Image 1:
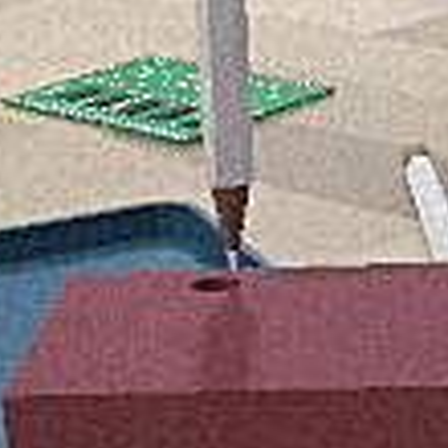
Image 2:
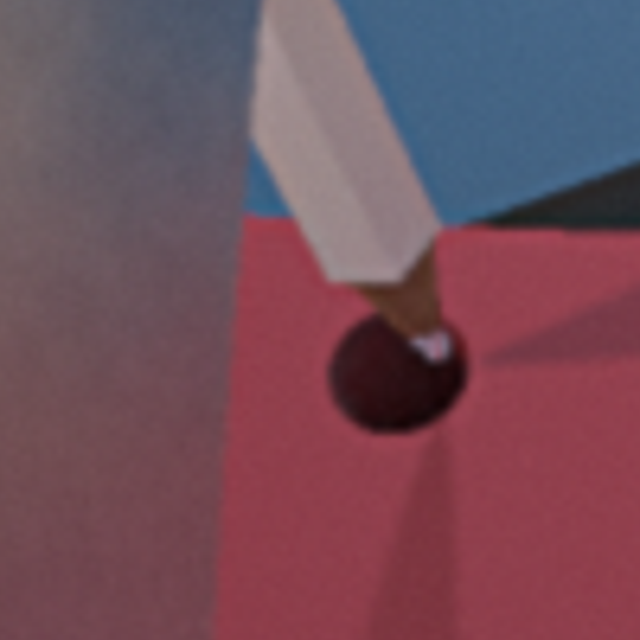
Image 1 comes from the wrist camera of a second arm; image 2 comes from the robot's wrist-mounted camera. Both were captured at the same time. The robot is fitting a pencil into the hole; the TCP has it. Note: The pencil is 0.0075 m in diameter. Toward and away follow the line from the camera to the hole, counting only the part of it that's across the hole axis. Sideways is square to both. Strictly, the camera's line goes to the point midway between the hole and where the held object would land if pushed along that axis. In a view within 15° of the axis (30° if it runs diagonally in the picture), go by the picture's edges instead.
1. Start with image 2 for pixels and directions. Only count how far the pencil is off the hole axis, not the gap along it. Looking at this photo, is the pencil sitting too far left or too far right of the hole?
It's sitting too far right.

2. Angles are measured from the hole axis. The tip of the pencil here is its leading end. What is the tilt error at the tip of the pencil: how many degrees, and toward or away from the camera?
2° toward the camera

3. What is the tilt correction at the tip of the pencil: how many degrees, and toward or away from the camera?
2° away from the camera
